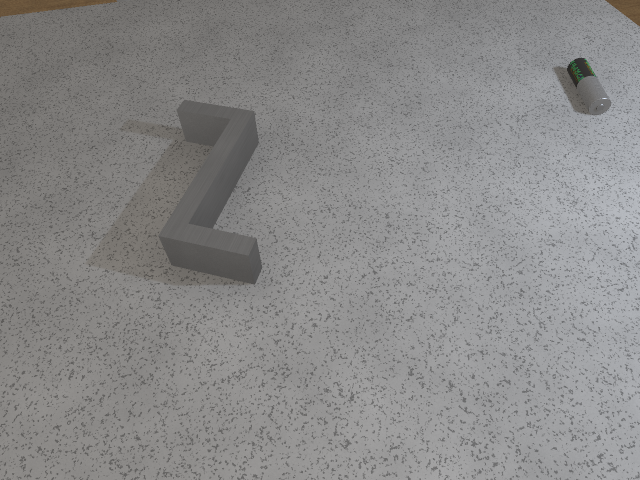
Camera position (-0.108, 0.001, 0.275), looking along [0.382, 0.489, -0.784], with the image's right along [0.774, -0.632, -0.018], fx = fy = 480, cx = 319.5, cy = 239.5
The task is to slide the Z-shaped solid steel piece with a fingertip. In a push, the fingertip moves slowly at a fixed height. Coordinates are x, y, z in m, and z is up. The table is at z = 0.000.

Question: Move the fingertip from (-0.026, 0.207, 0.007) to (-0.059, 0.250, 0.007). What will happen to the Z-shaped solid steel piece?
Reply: It slides, and turns clockwise by about 20° (seen from above).
